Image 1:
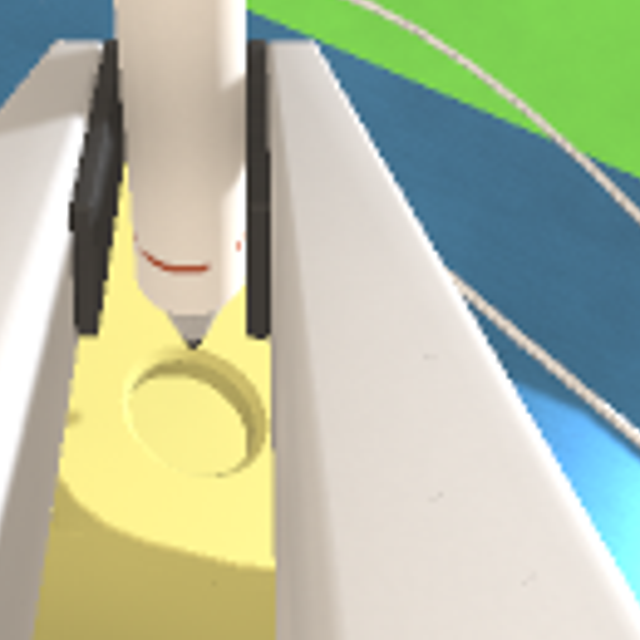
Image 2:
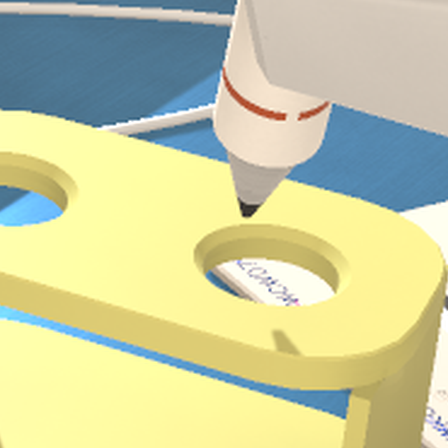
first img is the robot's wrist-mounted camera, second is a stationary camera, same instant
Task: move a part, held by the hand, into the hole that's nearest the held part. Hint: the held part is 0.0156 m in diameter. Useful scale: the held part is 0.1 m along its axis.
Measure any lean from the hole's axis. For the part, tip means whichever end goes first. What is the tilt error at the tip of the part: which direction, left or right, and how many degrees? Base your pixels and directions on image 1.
Right, 15°
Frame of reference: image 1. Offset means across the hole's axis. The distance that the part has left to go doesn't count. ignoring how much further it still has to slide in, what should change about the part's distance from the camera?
make it closer
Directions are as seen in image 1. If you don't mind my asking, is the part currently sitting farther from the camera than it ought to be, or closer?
farther
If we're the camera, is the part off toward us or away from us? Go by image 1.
away from us
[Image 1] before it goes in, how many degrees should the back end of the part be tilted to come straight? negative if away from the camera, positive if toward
-14°
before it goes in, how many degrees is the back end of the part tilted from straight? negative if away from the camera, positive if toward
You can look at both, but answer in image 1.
+14°
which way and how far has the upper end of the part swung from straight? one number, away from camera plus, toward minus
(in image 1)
-14°
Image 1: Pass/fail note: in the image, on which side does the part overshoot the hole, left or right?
Left
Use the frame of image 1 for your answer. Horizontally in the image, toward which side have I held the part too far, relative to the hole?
The left.
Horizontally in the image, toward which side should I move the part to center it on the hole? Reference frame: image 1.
The right.
